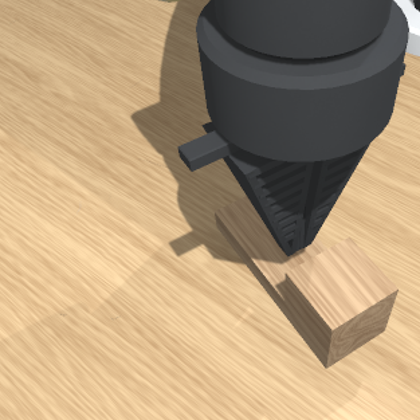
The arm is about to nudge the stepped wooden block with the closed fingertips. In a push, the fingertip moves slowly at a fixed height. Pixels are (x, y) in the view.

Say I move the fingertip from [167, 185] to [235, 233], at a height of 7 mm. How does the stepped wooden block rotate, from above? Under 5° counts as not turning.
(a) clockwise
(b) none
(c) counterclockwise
b
